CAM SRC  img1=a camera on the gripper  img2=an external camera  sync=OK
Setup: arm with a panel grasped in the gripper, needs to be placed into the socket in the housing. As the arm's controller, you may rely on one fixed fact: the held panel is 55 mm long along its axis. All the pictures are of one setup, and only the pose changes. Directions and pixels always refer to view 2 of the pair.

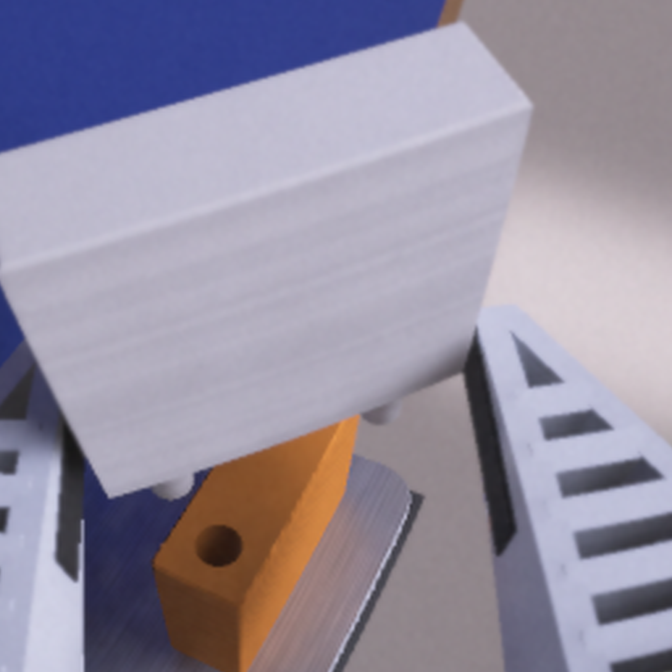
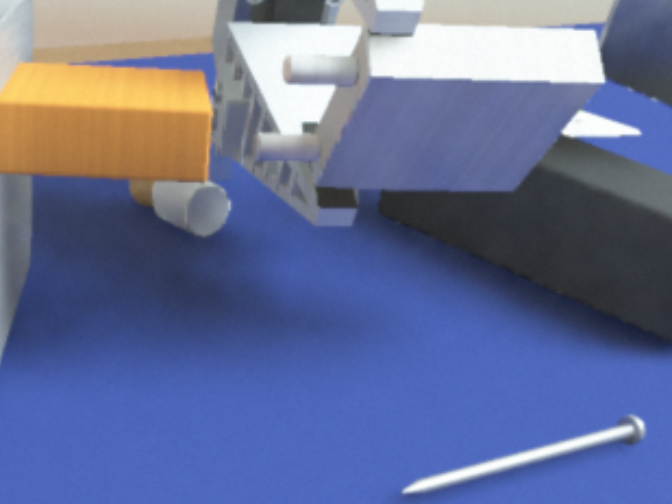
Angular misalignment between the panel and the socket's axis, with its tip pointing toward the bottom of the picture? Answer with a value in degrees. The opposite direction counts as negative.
1
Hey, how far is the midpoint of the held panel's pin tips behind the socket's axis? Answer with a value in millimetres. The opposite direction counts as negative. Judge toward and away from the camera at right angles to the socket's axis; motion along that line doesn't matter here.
2.1
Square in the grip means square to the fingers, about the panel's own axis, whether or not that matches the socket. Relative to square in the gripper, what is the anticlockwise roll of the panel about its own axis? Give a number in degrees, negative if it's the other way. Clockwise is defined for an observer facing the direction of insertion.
18
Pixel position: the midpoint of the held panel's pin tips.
(268, 110)

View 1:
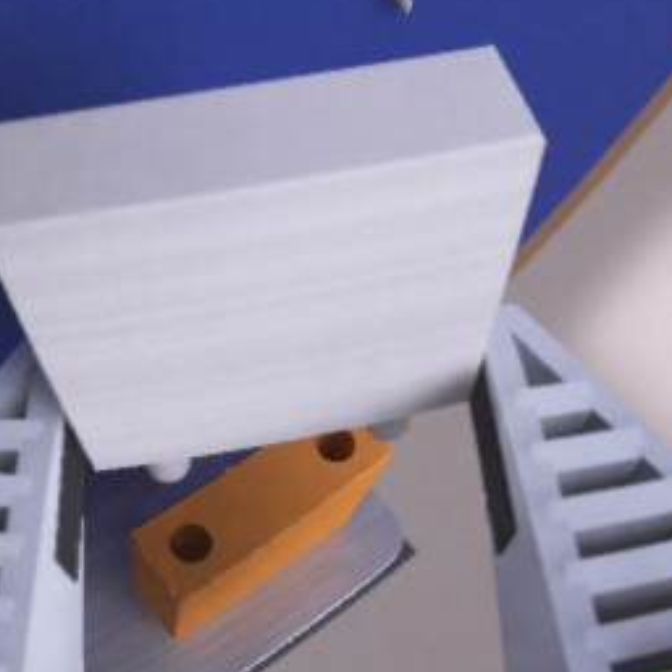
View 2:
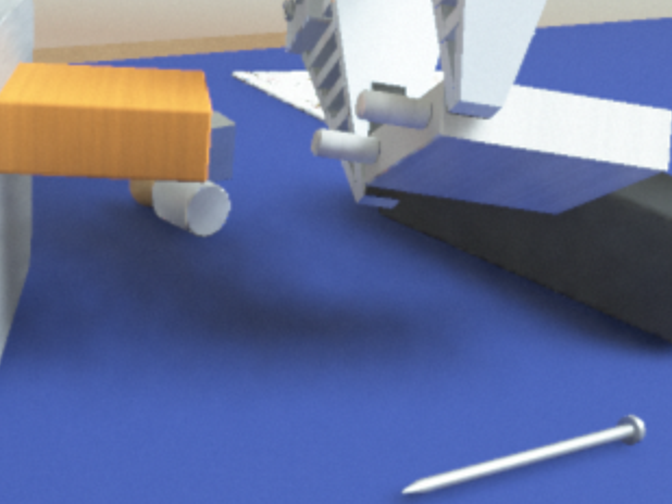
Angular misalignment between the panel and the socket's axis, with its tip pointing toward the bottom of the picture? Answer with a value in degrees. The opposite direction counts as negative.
-6
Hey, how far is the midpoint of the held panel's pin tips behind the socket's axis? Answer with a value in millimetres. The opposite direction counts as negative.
1.9
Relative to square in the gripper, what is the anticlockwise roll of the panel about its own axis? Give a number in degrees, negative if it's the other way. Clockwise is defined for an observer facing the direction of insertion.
8
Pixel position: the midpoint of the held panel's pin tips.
(335, 124)

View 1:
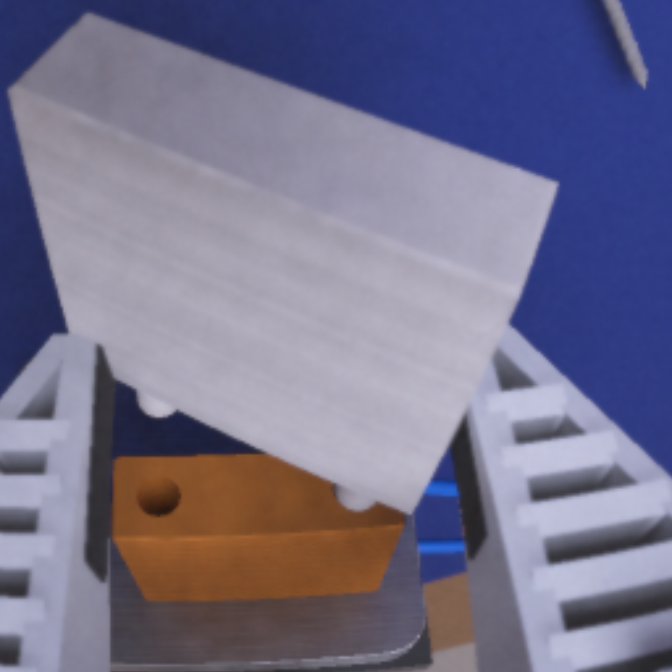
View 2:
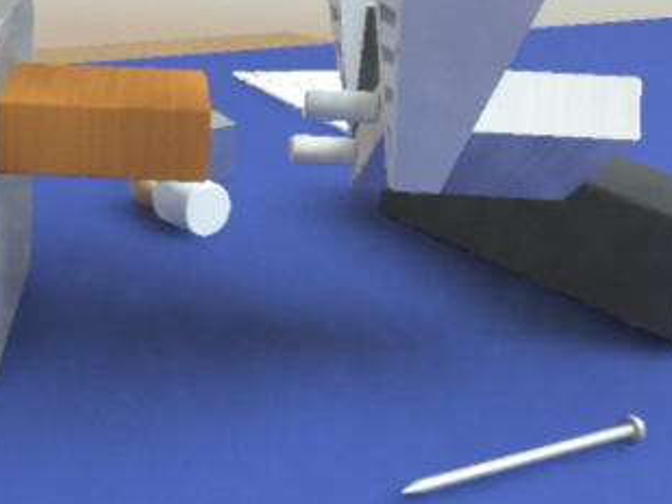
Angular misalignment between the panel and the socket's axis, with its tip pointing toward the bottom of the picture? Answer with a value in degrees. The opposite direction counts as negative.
0
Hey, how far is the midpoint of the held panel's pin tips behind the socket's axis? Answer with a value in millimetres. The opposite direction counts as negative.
-0.2
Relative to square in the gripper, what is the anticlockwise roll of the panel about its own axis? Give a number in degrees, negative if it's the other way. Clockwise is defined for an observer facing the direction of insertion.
-30
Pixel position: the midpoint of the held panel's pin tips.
(296, 128)

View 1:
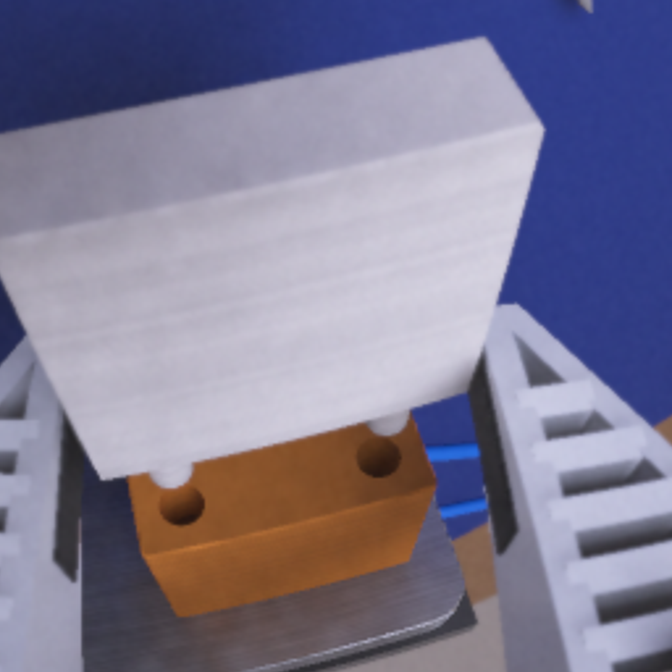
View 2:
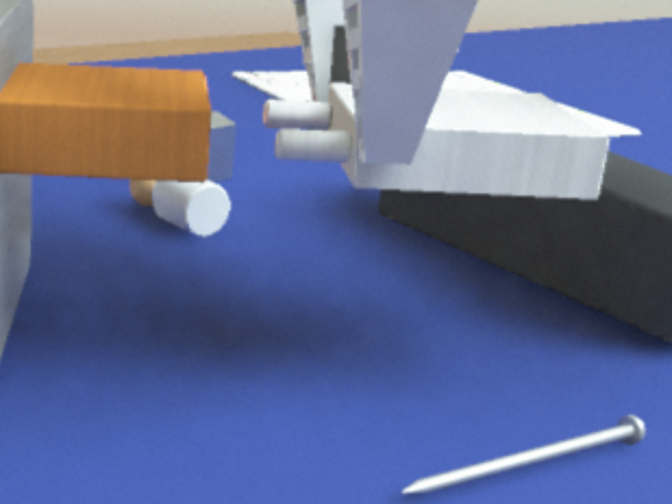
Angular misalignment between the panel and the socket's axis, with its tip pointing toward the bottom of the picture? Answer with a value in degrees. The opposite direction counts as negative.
0
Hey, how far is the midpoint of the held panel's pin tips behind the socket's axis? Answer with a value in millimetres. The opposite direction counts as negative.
-0.1
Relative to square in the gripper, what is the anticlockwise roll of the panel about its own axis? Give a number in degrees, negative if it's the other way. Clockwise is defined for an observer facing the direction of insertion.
11
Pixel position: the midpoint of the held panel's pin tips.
(270, 128)
